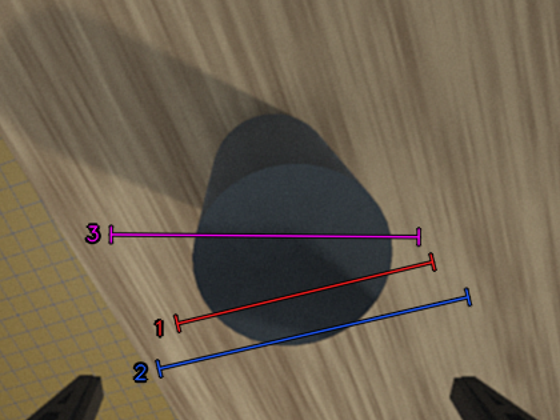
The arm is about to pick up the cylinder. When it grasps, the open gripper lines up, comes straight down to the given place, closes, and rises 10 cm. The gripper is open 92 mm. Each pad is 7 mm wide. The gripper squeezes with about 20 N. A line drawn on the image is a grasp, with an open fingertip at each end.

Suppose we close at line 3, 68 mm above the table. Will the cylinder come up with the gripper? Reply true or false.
true
